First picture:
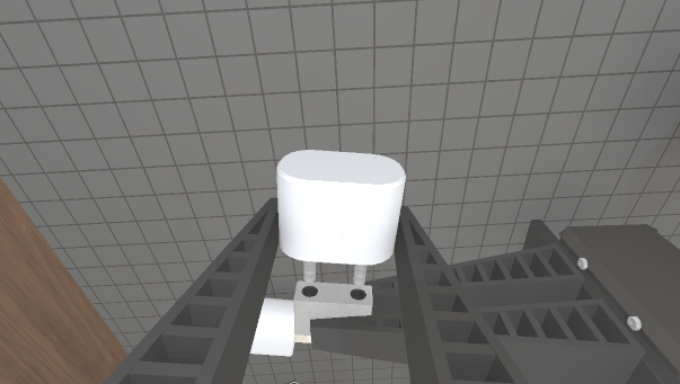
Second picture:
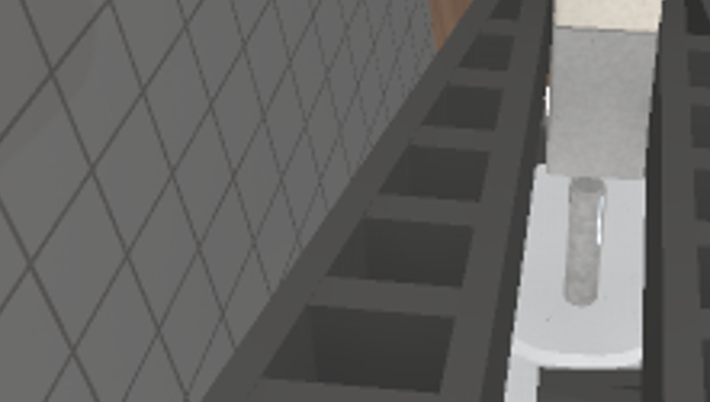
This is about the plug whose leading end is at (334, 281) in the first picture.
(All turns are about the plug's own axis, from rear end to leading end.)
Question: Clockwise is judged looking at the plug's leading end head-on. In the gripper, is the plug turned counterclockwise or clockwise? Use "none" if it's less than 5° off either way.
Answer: none

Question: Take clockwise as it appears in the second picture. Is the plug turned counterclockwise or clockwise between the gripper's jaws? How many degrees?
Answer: 0°

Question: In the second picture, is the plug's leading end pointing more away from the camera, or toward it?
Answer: toward

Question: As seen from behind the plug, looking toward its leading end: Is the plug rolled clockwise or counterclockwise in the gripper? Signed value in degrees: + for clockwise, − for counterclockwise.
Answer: 0
